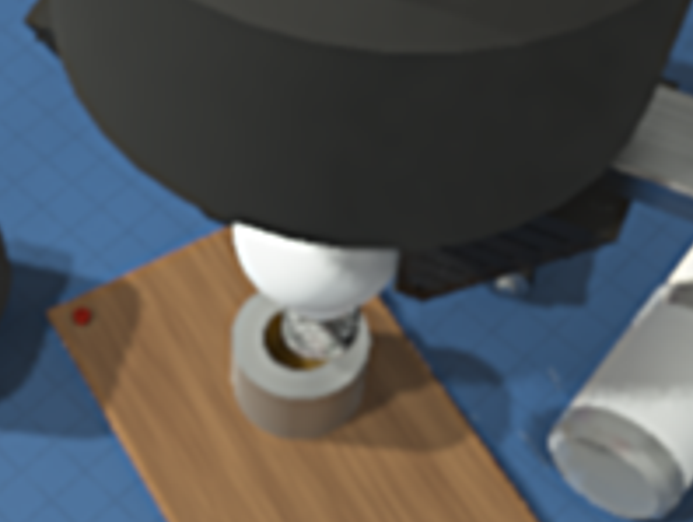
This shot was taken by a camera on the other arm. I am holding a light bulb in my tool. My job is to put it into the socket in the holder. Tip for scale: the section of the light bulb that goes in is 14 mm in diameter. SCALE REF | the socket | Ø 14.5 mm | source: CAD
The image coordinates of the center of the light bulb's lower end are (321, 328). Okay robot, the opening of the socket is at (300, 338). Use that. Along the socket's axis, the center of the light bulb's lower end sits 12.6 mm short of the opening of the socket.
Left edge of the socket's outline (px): (262, 335)
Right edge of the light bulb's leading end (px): (359, 329)
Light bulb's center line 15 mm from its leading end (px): (321, 282)
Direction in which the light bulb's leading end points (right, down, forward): [0.05, 0.49, 0.87]
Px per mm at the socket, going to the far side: 4.6
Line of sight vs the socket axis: 30.4°
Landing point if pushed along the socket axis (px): (319, 362)
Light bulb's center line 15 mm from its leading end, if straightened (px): (324, 283)
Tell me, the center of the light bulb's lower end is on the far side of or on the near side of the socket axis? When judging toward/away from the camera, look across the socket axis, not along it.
Near side
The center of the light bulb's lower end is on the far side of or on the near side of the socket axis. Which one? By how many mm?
5.1 mm to the near side
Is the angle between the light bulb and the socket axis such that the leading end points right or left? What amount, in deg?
2.1° right
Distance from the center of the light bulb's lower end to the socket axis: 6.3 mm
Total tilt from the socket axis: 2.3°
